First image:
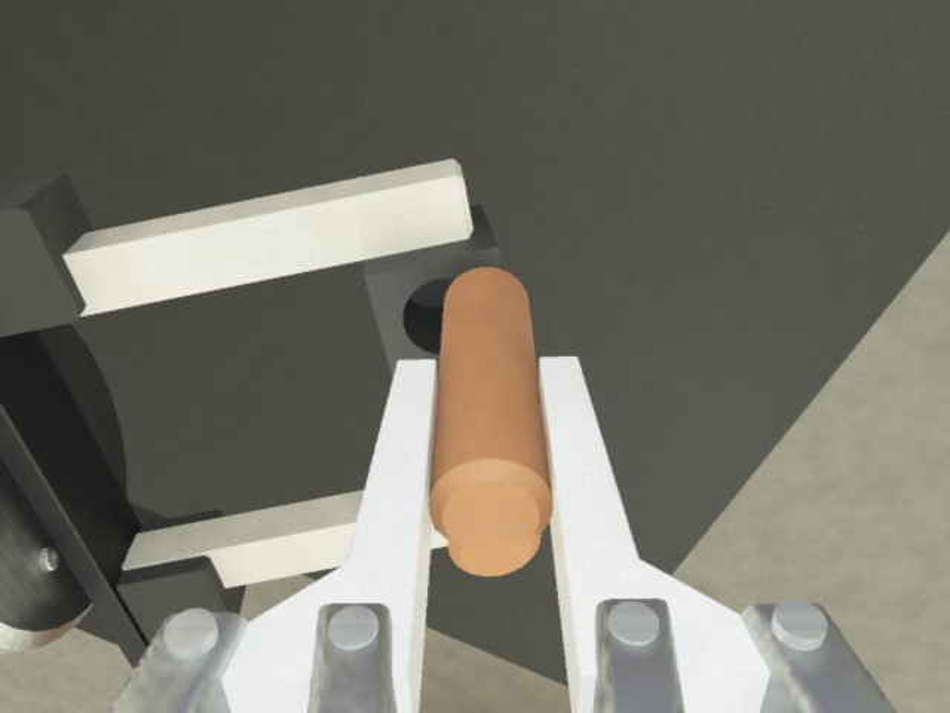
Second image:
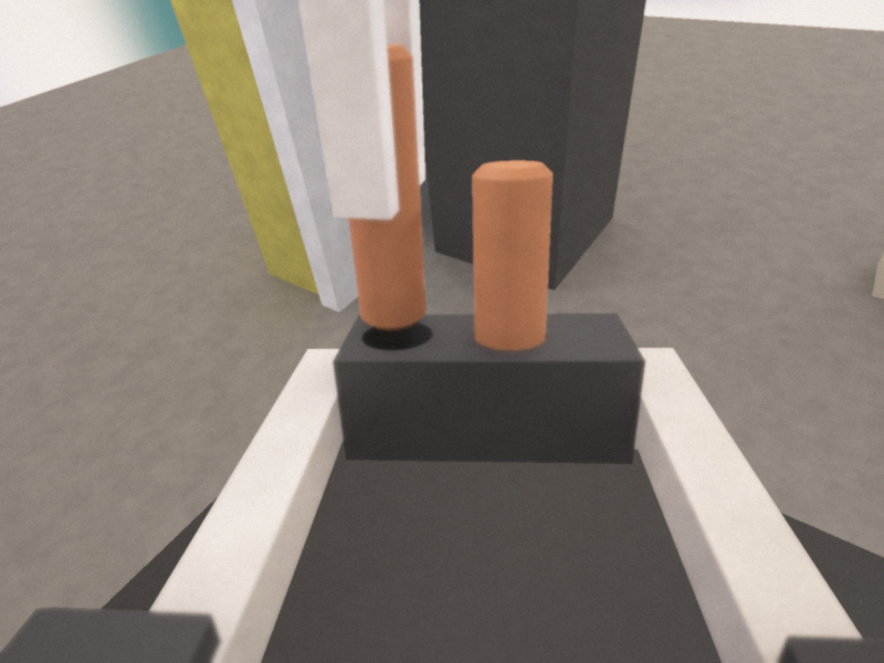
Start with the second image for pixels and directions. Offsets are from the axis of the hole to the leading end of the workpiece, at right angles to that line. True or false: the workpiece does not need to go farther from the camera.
True
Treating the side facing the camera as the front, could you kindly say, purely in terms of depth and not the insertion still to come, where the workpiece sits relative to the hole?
Behind it
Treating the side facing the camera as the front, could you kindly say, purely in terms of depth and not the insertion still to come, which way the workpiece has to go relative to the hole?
Toward the front
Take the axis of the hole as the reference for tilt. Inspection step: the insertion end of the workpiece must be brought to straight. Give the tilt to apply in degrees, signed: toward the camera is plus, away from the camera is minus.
8°
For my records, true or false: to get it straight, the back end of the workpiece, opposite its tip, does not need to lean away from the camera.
False
